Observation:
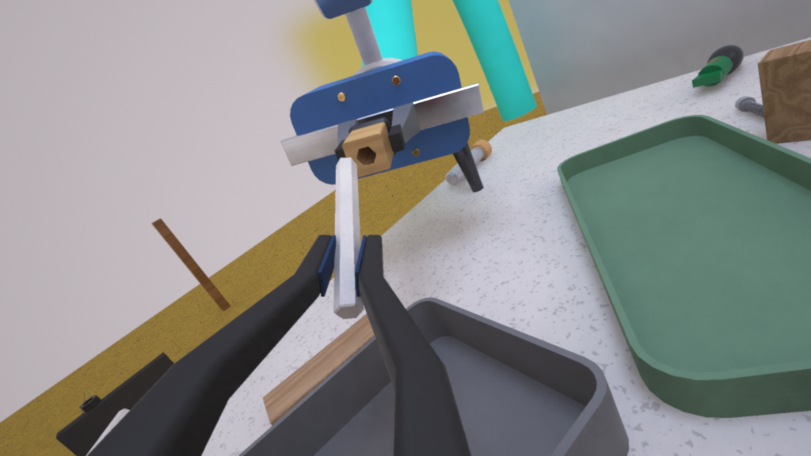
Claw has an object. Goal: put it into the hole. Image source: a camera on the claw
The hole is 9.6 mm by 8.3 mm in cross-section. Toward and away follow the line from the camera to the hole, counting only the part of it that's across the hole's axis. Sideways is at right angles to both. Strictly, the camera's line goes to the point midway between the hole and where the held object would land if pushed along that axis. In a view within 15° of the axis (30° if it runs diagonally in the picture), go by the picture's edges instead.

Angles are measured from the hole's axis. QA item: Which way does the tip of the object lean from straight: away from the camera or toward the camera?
The tip leans 11° toward the camera.
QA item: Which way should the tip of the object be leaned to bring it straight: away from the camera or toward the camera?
The tip should be leaned 11° away from the camera.
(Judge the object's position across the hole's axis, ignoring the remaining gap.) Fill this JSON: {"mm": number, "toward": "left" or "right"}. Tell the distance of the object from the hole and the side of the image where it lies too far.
{"mm": 6.4, "toward": "left"}
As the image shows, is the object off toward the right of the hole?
No
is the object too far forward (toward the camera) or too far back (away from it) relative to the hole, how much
too far back, 6.3 mm
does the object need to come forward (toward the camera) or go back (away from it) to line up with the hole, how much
forward, 6.3 mm
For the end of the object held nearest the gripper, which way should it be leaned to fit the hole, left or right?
left
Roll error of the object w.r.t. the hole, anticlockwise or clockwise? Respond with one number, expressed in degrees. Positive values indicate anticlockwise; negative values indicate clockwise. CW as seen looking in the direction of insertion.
-17
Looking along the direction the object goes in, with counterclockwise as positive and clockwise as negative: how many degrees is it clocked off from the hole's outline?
-17°
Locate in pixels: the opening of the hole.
(366, 156)
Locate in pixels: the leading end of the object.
(346, 164)
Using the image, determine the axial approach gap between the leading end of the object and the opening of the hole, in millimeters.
4.9 mm
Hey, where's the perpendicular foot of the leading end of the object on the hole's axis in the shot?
(365, 159)
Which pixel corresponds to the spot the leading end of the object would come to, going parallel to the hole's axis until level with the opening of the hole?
(348, 161)
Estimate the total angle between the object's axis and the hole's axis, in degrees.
20°
